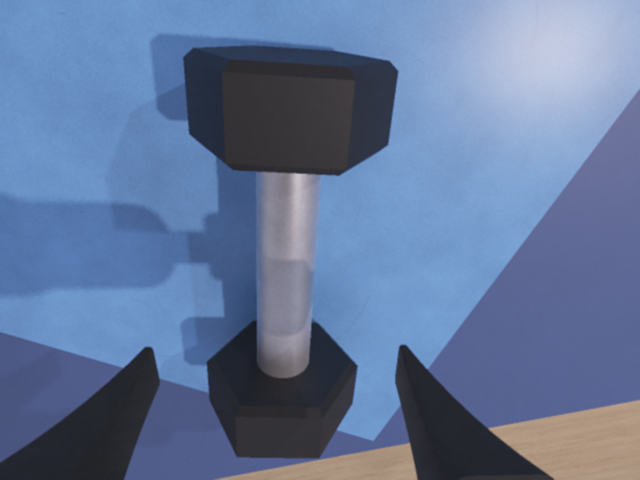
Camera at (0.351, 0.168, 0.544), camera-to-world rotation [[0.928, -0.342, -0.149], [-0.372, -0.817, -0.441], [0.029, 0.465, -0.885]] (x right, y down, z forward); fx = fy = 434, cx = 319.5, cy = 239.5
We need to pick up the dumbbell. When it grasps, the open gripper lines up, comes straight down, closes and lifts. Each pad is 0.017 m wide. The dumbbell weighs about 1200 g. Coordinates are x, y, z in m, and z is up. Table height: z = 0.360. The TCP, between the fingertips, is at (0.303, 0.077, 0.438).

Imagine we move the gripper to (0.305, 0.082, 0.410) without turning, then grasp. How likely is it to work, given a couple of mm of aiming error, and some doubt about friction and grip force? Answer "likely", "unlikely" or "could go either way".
unlikely

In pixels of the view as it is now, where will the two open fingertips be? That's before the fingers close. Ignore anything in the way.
(177, 301) and (384, 300)
